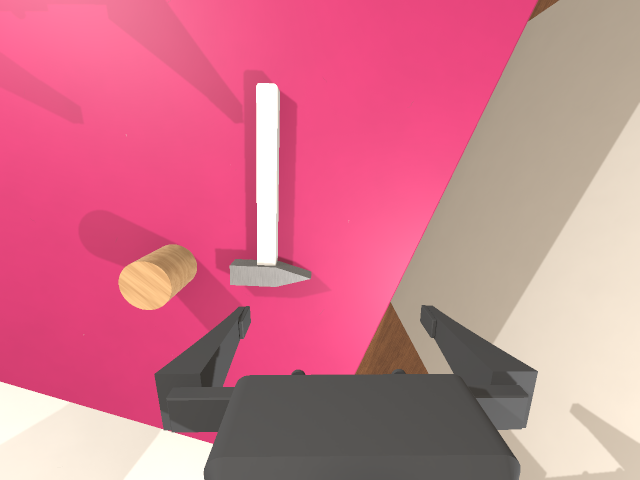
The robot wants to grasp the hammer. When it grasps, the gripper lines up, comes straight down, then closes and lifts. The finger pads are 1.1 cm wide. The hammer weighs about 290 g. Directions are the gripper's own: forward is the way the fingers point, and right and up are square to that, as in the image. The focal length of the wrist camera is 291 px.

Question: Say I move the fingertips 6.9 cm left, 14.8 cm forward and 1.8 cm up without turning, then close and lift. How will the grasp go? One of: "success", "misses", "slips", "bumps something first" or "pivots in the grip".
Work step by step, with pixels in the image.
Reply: Open fingertips: (215, 230) and (309, 229)
Their height above the table: 0.8 cm
Way in: clear.
The fingers overlap it by 0.8 cm from their tips.
Width at the pads: 1.9 cm
Once gripped, the pads press on it head-on.
Weight: about 290 g
Center of mass: (264, 262), 3.6 cm horizontally from the middle of where it's gripped
The pads can hold that.
Answer: success
